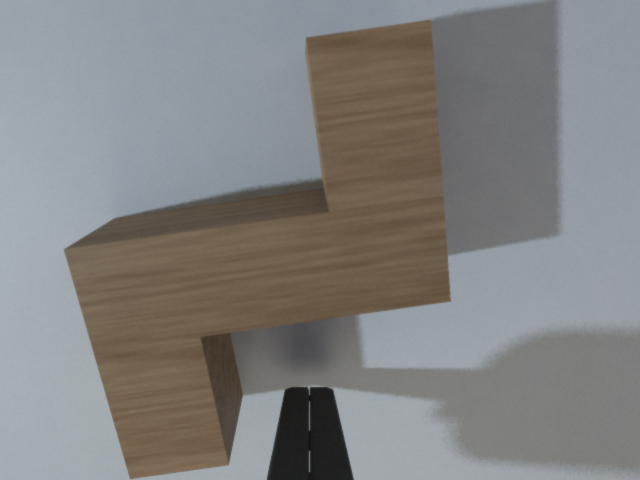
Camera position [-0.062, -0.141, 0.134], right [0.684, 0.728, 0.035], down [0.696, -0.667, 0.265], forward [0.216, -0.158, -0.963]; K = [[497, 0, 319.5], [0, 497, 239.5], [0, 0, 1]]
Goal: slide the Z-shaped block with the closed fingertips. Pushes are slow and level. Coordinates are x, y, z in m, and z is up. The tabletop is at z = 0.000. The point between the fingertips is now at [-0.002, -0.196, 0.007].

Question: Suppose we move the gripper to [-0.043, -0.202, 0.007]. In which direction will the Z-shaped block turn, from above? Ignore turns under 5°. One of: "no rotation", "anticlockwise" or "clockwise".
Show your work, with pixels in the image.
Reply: The push goes from [308, 392] to [189, 312].
In the image, it goes mostly left.
The center of mass is at [267, 255]. Projected to the push's height, it's at [269, 246].
The push's line passes below the center of mass.
Pushing left, below the center of mass, turns it clockwise.
Answer: clockwise

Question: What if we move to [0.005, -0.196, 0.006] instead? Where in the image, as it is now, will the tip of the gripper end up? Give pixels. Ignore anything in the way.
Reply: [324, 405]

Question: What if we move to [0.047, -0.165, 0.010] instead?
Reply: [499, 441]

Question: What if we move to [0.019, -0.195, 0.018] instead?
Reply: [363, 463]
